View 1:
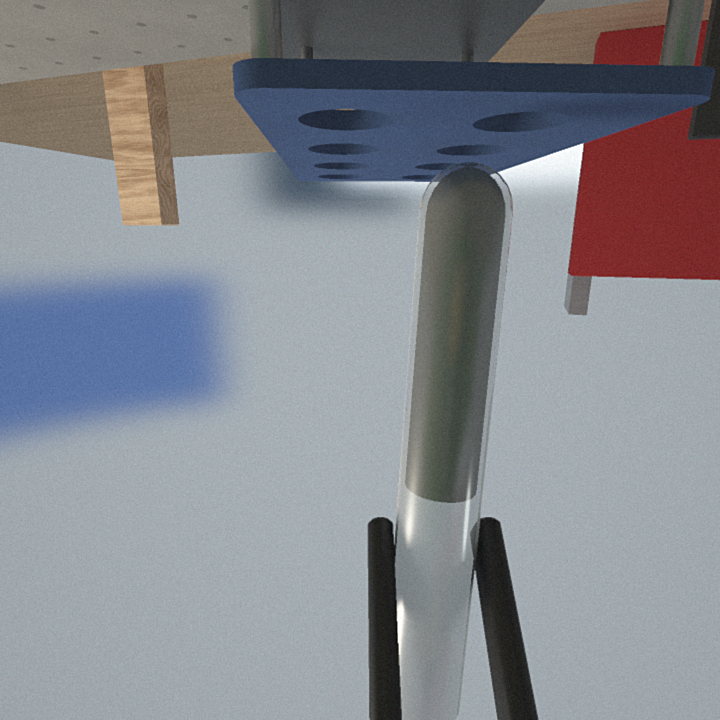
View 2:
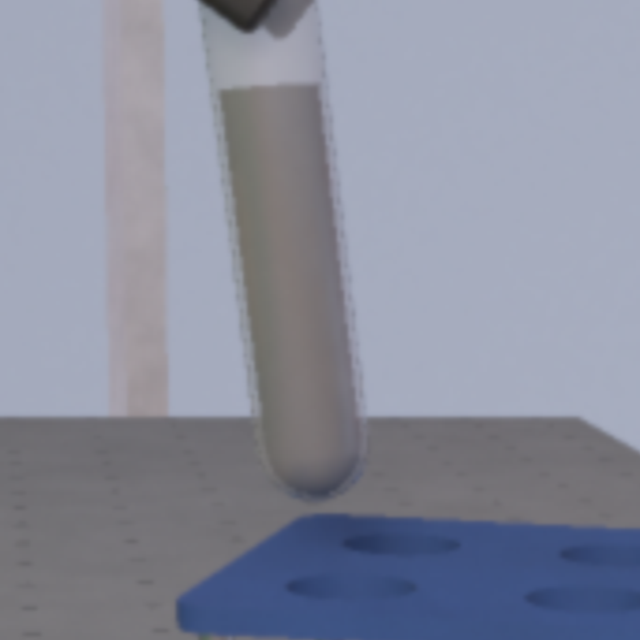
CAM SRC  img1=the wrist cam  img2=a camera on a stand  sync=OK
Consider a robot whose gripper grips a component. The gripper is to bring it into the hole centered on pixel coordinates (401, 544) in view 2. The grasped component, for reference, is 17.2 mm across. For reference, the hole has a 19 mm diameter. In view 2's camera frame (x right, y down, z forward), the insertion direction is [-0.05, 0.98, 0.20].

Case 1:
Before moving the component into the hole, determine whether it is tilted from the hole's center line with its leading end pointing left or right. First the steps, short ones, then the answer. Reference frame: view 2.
Leading end at (319, 498)
50 mm back along its center line: (280, 177)
If it were straight, that would be at (320, 175)
The difference has a component of 40.0 px left
At about 6.78 px/mm, that's 40.0 / 6.78 = 5.9 mm
Its tail end leans asin(5.9 / 50) = 7° that way, so its leading end points right
So: Right

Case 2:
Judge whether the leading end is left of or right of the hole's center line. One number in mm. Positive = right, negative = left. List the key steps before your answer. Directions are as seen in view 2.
Leading end at (319, 498), hole at (401, 544)
Gap along the axis ≈ 9.1 mm
Pushed straight in, it lands at (319, 555)
Its miss has a component of 81.5 px left
Scale that way ≈ 6.39 px/mm
Offset = 81.5 / 6.39 = 12.8 mm
So: -12.8

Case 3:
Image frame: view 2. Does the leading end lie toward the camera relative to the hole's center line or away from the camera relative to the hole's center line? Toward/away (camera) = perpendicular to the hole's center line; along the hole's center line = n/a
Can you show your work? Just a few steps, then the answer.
View 2: leading end at (319, 498), hole at (401, 544)
View 1: leading end at (469, 164), hole at (520, 122)
Let g be the gap along the axis, d the offset away from view 2's camera, and s the offset to the right in view 2
s ≈ -12.7 mm
In view 2 it looks 7.0 mm out along the axis: 0.98 g + 0.19 d = 7.0
In view 1 it looks -8.4 mm across the axis (right is positive): 0.99 d - 0.14 s = -8.4
Solving: g = 9.1 mm, d = -10.3 mm
So: Toward

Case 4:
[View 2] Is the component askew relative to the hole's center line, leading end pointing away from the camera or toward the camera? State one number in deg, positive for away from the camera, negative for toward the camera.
2
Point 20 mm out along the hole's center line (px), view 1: (511, 225)
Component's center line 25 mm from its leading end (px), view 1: (457, 300)
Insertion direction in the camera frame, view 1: [0.00, -0.96, -0.27]
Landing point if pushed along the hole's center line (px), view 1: (472, 109)

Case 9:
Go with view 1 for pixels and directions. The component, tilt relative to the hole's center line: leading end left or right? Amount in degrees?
1° right

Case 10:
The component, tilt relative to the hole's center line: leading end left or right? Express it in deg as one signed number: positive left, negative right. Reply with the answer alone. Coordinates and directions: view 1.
-1
